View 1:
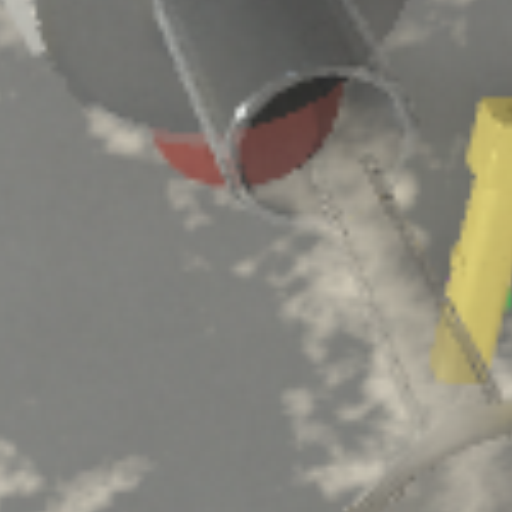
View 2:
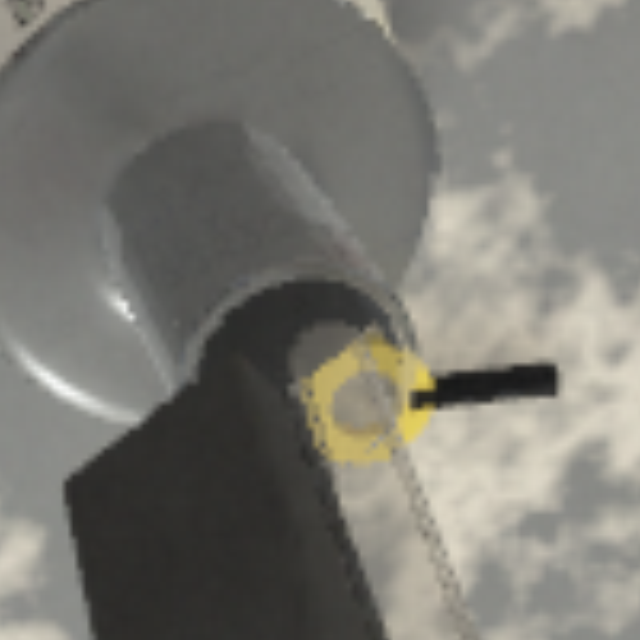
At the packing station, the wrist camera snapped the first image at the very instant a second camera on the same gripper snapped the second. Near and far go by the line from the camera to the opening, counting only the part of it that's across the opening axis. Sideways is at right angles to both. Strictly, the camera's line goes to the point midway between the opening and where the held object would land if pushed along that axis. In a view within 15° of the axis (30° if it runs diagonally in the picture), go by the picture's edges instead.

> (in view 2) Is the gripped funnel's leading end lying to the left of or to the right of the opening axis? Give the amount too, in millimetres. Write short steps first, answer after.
Leading end at (329, 356), opening at (298, 374)
Gap along the axis ≈ 1.4 mm
Pushed straight in, it lands at (324, 349)
Its miss has a component of 23.4 px to the right
Scale that way ≈ 11.62 px/mm
Offset = 23.4 / 11.62 = 2.0 mm
So: Right, 2.0 mm
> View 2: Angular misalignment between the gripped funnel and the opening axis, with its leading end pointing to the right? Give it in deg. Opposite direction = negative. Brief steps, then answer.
Leading end at (329, 356)
30 mm back along its center line: (390, 552)
If it were straight, that would be at (438, 526)
The difference has a component of 42.5 px to the left
At about 13.45 px/mm, that's 42.5 / 13.45 = 3.2 mm
Its back end leans asin(3.2 / 30) = 6° that way, so its leading end points to the right
So: 6
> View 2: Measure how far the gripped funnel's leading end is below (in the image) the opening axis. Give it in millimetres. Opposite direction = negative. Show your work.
Leading end at (329, 356), opening at (298, 374)
Gap along the axis ≈ 1.4 mm
Pushed straight in, it lands at (324, 349)
Its miss has a component of 25.2 px toward the top of the picture
Scale that way ≈ 10.76 px/mm
Offset = 25.2 / 10.76 = 2.3 mm
So: -2.3
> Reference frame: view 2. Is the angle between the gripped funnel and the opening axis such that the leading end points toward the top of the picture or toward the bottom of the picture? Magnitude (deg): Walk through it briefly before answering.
Leading end at (329, 356)
30 mm back along its center line: (390, 552)
If it were straight, that would be at (438, 526)
The difference has a component of 27.4 px toward the bottom of the picture
At about 12.05 px/mm, that's 27.4 / 12.05 = 2.3 mm
Its back end leans asin(2.3 / 30) = 4° that way, so its leading end points toward the top of the picture
So: Up, 4°
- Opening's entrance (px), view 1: (320, 148)
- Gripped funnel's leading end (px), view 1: (343, 170)
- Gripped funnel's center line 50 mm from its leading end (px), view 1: (474, 449)
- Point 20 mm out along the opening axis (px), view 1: (376, 260)
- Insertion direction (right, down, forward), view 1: [-0.11, -0.58, 0.80]
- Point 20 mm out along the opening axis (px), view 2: (363, 483)
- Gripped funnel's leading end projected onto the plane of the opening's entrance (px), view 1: (339, 163)
